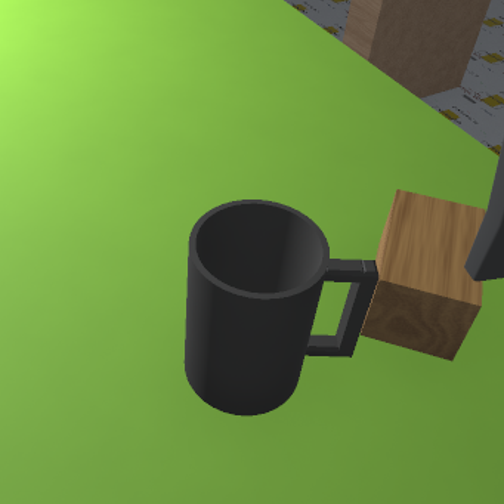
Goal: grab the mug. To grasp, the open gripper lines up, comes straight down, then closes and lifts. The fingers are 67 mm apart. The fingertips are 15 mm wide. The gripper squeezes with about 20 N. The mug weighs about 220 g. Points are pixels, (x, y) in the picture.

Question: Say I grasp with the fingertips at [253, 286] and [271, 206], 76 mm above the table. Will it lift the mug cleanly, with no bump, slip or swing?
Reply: Yes
